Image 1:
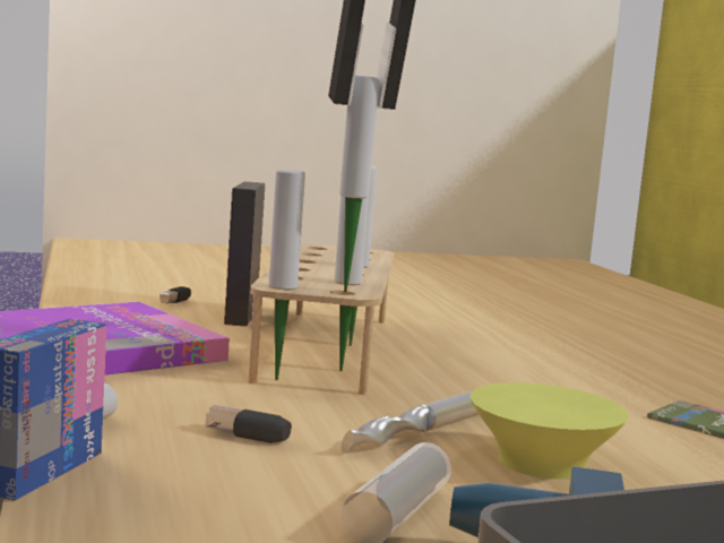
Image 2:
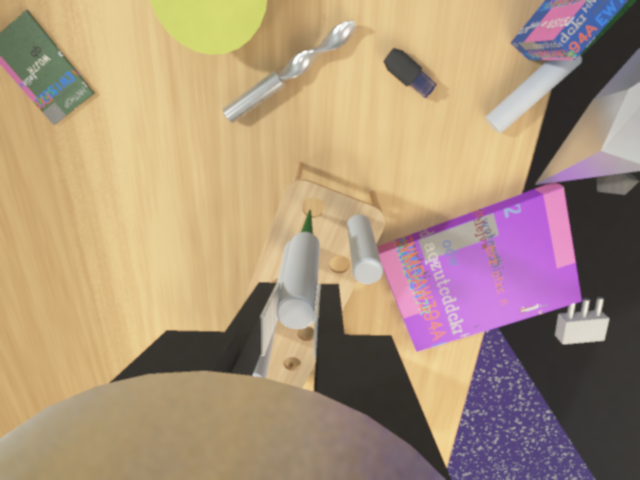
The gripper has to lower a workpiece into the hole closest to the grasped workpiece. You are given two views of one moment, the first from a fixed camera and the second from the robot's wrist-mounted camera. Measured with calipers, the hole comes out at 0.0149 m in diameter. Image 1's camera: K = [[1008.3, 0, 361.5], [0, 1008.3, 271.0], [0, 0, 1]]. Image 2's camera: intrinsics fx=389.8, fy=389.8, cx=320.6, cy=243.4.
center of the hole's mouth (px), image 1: [342, 292]
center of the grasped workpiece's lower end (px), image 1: [345, 291]
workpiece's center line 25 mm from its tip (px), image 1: [349, 247]
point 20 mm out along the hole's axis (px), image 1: [345, 257]
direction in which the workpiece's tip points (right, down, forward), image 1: [-0.09, 0.98, 0.16]
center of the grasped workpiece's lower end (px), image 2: [309, 211]
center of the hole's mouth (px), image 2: [313, 207]
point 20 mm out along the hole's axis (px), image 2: [312, 218]
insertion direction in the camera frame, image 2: [0.01, -0.43, 0.90]
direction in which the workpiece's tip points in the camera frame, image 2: [0.02, -0.43, 0.90]
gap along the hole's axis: 0.2 mm
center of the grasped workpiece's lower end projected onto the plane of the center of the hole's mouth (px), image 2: [309, 210]
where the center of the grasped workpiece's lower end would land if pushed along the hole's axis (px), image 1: [345, 292]

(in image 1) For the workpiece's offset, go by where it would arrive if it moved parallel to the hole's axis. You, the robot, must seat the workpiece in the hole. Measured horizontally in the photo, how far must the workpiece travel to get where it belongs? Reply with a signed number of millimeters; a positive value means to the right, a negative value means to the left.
-1.5 mm

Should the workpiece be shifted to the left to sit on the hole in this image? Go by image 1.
Yes

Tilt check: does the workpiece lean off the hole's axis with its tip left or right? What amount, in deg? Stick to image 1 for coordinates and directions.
1° left

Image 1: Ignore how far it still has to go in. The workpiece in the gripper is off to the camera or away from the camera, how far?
Away from the camera, 2.8 mm.

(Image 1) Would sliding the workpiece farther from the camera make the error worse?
Yes

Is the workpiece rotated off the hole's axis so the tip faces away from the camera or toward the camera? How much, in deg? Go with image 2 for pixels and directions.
0°
